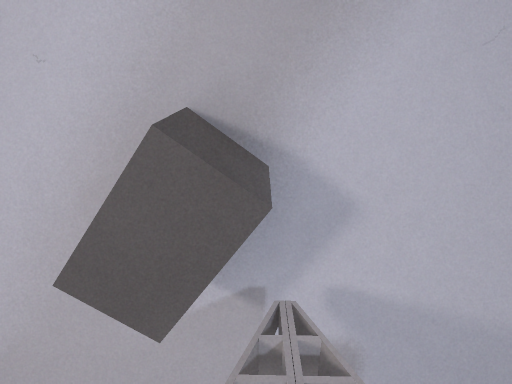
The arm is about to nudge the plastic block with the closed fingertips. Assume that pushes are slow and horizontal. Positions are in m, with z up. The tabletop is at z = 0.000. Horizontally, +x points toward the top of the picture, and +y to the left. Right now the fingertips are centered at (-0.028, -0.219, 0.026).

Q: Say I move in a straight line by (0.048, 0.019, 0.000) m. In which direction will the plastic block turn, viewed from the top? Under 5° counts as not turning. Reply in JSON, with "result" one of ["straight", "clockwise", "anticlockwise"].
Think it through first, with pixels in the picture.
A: The push goes from (284, 312) to (228, 190).
In the picture, it goes mostly up.
The center of mass is at (174, 218). Projected to the push's height, it's at (169, 225).
The push's line passes right of the center of mass.
Pushing up, right of the center of mass, turns it counterclockwise.
Answer: {"result": "anticlockwise"}
